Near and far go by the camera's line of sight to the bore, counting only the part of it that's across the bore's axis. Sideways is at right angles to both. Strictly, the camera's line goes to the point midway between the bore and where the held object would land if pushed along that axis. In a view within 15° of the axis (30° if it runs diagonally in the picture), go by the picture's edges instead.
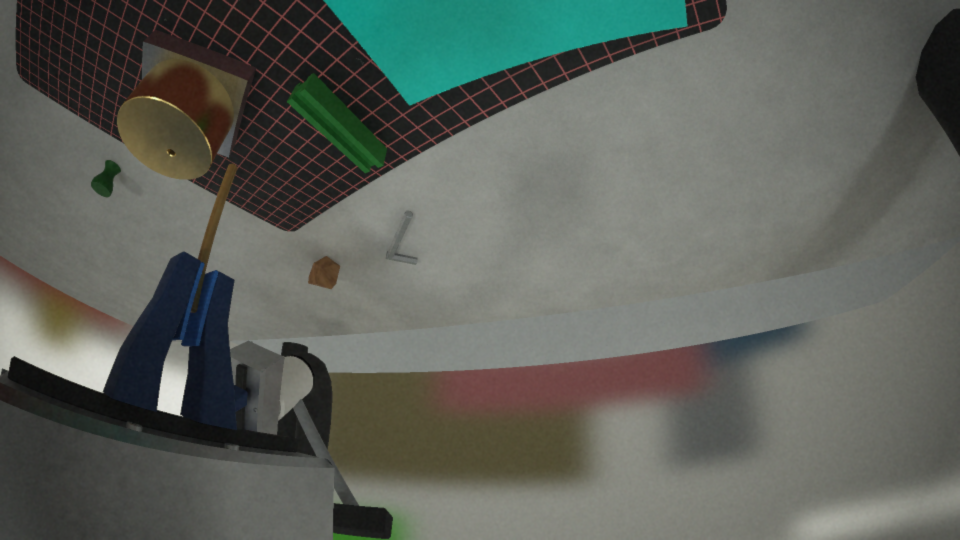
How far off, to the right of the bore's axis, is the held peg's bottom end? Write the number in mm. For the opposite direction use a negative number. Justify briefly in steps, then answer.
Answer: Tip at [233, 165], bore at [171, 152]
Gap along the axis ≈ 7.6 mm
Pushed straight in, it lands at [240, 152]
Its miss has a component of 60.0 px to the right
Scale that way ≈ 2.04 px/mm
Offset = 60.0 / 2.04 = 29.4 mm
Answer: 29.4
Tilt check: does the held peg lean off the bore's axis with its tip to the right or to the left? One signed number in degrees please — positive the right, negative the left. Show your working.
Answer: Tip at [233, 165]
50 mm back along its center line: [198, 278]
If it were straight, that would be at [190, 276]
The difference has a component of 8.3 px to the right
At about 2.59 px/mm, that's 8.3 / 2.59 = 3.2 mm
Its rear end leans asin(3.2 / 50) = 4° that way, so its tip points to the left
Answer: -4
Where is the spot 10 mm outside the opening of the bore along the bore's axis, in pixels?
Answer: [161, 169]
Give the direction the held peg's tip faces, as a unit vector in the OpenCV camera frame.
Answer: [-0.04, -0.92, 0.40]
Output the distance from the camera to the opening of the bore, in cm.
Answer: 19.1 cm
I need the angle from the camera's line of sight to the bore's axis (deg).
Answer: 59°
